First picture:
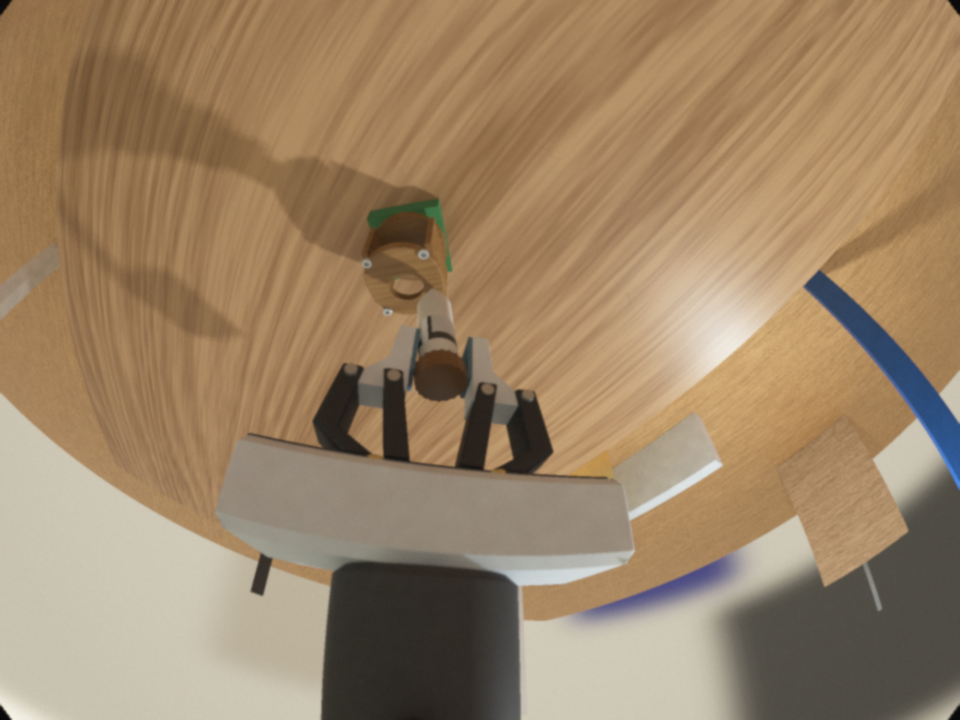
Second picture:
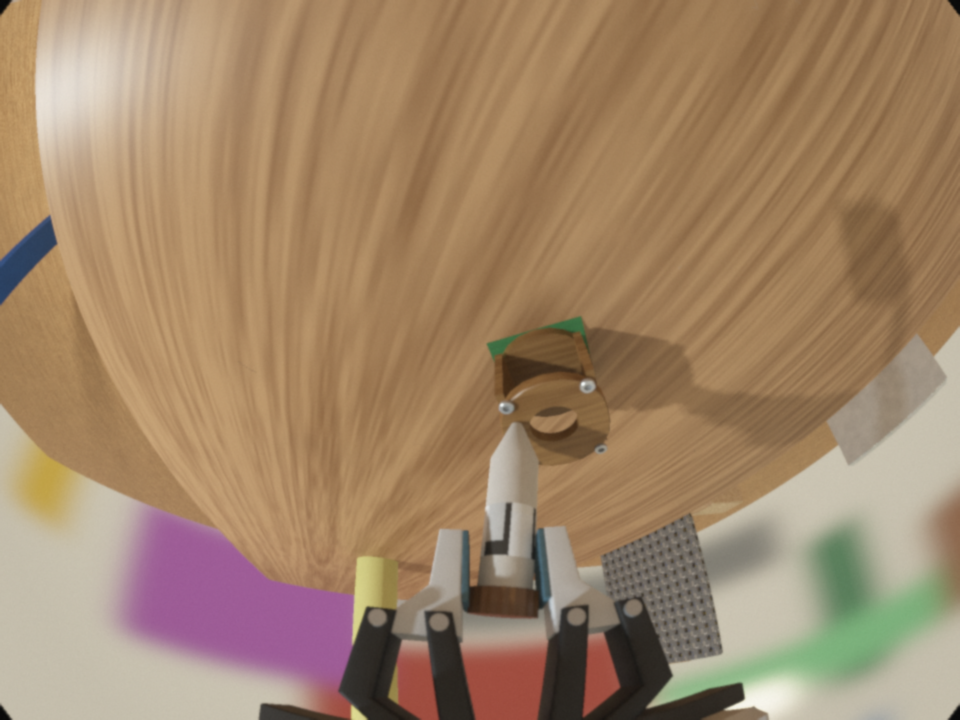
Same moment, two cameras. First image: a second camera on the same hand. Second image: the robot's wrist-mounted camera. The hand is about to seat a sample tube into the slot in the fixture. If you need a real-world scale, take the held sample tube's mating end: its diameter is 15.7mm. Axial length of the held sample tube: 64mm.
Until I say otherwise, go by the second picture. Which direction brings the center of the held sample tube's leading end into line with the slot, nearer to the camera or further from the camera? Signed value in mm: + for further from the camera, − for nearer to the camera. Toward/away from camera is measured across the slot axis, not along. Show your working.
The second picture: tip at (516,425), slot at (554,424)
The first picture: tip at (432,291), slot at (406,287)
Let g be the gap along the axis, d the offset away from the second picture's camera, and s the offset to the right in the second picture
s ≈ -13.2 mm
In the second picture it looks -2.0 mm out along the axis: 0.73 g + 0.69 d + 0.05 s = -2.0
In the first picture it looks 0.2 mm out along the axis: 0.67 g - 0.72 d + 0.16 s = 0.2
Solving: g = 0.6 mm, d = -2.6 mm
So: 2.6
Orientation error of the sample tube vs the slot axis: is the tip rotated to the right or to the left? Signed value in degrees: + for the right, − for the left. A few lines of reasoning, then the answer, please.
Tip at (516,425)
50 mm back along its center line: (506,569)
If it were straight, that would be at (523,559)
The difference has a component of 20.5 px to the left
At about 3.66 px/mm, that's 20.5 / 3.66 = 5.6 mm
Its rear end leans asin(5.6 / 50) = 6° that way, so its tip points to the right
So: 6
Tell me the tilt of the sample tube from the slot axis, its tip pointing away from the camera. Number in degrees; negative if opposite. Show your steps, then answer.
If it were straight, the sample tube would be seen about 46° from end-on
It's seen about 58° from end-on
Its rear end leans 58 - 46 = 12° further from the camera, so its tip points nearer to the camera
So: -12
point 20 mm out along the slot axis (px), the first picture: (401,316)
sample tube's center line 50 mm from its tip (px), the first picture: (438,358)
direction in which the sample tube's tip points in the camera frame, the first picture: [-0.15, -0.66, 0.74]
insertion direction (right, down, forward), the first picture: [-0.02, -0.80, 0.60]
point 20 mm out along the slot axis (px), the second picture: (561,469)
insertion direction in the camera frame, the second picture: [0.03, -0.58, 0.81]
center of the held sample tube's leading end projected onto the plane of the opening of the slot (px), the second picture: (516,424)
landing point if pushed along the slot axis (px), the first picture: (432,291)
